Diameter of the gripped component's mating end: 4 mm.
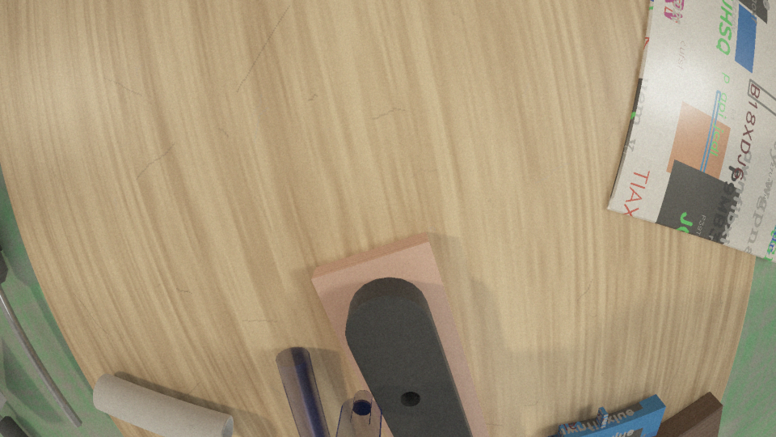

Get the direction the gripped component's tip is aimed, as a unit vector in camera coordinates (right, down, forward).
[0.03, -0.26, 0.97]
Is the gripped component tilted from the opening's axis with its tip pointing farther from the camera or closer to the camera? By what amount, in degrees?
2° farther
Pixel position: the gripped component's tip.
(363, 396)
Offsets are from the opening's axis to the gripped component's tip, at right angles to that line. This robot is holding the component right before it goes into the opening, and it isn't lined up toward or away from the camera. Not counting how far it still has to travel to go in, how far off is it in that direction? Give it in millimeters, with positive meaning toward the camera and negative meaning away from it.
+1 mm
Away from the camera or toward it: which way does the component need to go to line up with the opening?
away
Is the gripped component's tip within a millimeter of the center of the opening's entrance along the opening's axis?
yes
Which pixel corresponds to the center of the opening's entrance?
(410, 399)
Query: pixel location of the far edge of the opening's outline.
(409, 406)
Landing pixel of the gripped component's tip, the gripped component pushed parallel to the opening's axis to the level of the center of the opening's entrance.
(363, 395)
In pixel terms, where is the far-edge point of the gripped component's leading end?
(363, 403)
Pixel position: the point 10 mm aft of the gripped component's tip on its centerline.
(359, 427)
